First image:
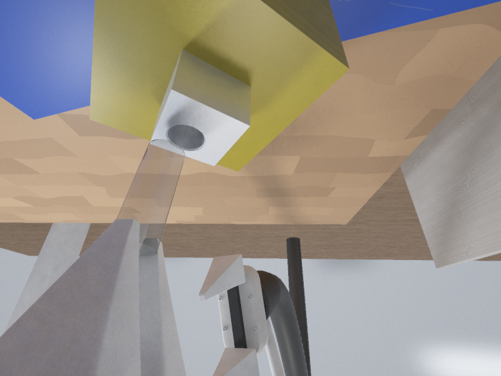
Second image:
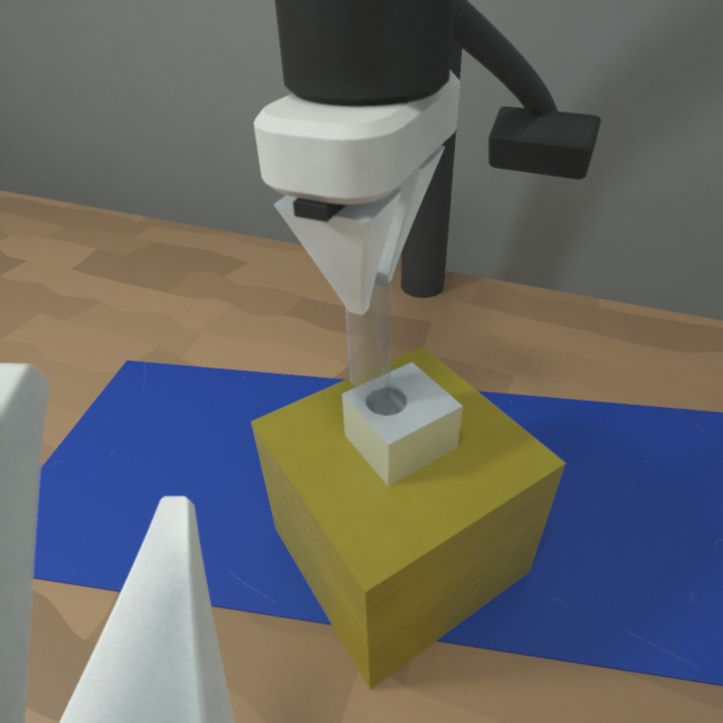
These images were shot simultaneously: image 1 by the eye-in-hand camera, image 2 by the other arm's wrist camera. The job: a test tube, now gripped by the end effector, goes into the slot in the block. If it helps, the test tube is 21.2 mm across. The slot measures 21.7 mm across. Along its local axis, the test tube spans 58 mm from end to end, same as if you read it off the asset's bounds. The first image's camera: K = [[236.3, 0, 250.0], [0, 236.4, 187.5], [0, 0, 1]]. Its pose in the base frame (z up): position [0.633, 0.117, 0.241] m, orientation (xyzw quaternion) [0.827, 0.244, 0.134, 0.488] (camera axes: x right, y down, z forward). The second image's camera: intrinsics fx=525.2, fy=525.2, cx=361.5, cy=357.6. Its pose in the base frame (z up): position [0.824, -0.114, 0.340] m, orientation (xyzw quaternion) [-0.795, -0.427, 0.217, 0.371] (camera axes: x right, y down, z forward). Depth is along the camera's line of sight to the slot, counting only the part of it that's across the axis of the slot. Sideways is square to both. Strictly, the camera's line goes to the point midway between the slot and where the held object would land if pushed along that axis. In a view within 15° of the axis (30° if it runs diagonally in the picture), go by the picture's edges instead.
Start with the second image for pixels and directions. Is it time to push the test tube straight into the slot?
No. Tilt the test tube's back end 5 deg toward the viewer, pivoting on its tip. Shift the test tube 8 mm to the right and 4 mm toward the viewer. Then guide it straight in.

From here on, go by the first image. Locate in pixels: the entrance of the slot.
(186, 138)

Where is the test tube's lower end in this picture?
(167, 151)

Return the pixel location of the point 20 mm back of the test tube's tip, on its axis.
(157, 179)

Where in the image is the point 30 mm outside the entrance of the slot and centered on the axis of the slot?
(177, 181)

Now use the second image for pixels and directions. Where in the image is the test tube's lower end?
(370, 380)

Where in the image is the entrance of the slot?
(386, 399)

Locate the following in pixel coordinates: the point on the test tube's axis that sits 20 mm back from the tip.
(369, 348)

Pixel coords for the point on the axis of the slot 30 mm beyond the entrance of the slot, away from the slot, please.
(386, 356)

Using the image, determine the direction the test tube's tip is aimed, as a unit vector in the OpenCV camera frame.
[0.04, 0.83, 0.55]

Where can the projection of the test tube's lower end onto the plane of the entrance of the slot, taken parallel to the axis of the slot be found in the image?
(371, 394)

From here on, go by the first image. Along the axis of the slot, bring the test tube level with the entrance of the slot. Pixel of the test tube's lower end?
(170, 137)
